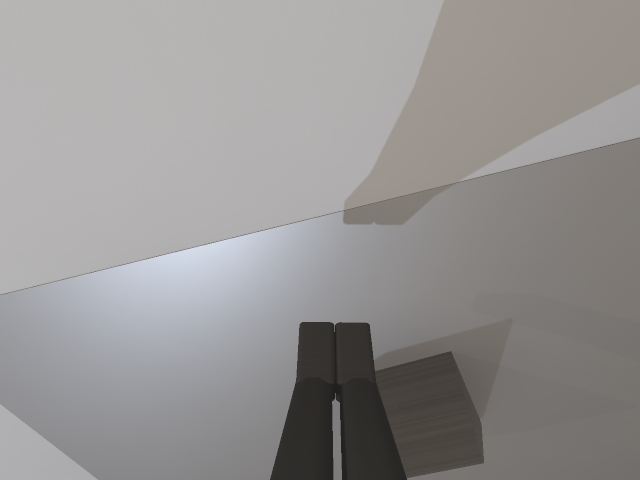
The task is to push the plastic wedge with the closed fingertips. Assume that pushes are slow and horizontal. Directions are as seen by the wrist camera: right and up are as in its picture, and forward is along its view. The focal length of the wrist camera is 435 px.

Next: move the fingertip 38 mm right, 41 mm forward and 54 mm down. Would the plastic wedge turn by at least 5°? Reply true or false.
true

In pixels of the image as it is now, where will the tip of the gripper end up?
(436, 459)

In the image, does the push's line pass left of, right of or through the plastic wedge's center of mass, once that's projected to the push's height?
Right of it

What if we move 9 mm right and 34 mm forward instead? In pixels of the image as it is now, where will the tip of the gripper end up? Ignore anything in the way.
(356, 311)

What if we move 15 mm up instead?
(334, 274)

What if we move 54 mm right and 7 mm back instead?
(552, 338)
